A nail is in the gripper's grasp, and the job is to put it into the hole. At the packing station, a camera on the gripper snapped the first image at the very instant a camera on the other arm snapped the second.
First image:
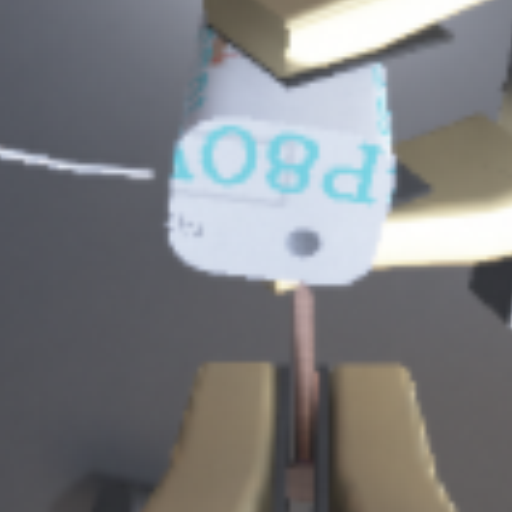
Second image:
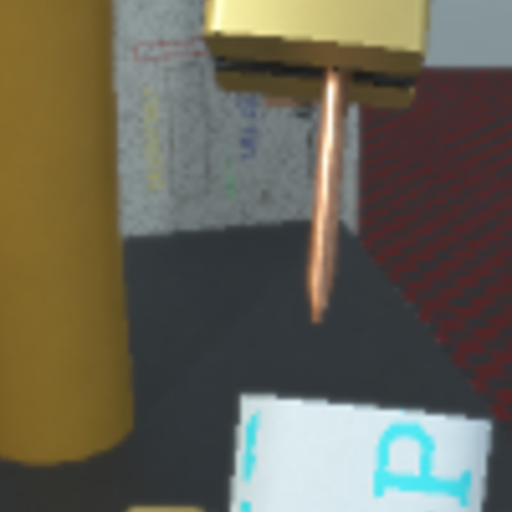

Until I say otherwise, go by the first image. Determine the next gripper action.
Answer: It's lined up and straight, so slide it straight in.
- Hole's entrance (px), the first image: x=303, y=243
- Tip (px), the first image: x=302, y=281
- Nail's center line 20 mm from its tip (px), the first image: x=304, y=376
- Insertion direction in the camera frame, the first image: [0.04, -0.75, 0.66]
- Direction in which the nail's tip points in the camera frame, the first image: [0.03, -0.76, 0.65]
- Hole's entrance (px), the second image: x=314, y=402
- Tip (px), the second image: x=317, y=322
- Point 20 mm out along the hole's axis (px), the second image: x=332, y=219
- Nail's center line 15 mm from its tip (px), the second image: x=328, y=185
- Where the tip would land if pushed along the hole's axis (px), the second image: x=309, y=402
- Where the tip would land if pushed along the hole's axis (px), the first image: x=303, y=246
